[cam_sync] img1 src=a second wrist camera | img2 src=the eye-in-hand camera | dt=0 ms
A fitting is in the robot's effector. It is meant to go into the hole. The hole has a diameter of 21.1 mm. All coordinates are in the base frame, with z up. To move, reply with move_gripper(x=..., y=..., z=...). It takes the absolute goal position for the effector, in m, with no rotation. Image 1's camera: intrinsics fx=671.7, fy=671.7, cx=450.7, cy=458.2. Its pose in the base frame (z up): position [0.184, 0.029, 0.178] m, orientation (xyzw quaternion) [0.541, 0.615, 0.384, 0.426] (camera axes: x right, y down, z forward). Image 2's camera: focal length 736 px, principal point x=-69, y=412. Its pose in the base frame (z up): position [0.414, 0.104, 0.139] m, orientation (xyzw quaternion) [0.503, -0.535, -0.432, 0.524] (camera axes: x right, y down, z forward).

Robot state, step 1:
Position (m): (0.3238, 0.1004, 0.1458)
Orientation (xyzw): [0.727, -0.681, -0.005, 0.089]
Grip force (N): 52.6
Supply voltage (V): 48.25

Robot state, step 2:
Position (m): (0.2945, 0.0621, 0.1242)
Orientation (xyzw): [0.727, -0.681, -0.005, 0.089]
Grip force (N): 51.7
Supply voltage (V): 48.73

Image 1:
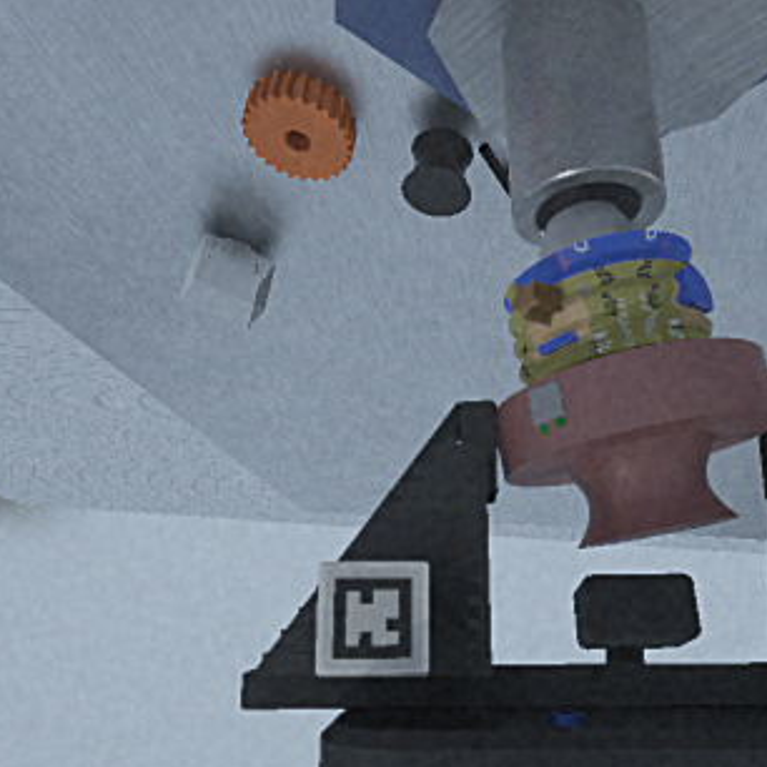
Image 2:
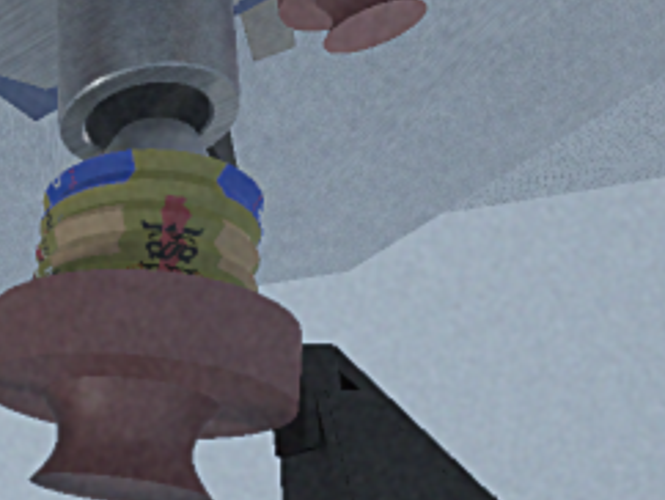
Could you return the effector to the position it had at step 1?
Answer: move_gripper(x=0.3238, y=0.1004, z=0.1458)
